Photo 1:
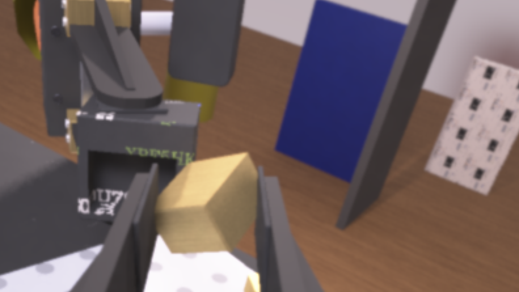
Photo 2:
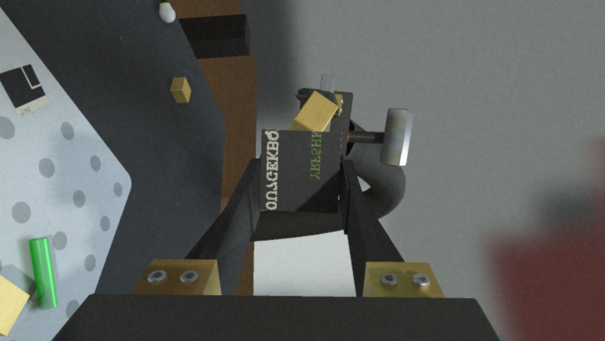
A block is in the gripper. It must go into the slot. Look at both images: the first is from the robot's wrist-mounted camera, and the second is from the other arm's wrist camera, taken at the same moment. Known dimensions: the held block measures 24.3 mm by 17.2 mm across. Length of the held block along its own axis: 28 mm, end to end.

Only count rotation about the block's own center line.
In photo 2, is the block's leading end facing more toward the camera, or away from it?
toward

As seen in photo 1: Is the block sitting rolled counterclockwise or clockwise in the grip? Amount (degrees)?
30° counterclockwise

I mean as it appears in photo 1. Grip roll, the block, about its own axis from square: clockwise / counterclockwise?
counterclockwise

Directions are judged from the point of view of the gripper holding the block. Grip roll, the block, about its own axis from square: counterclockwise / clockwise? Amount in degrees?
30° counterclockwise
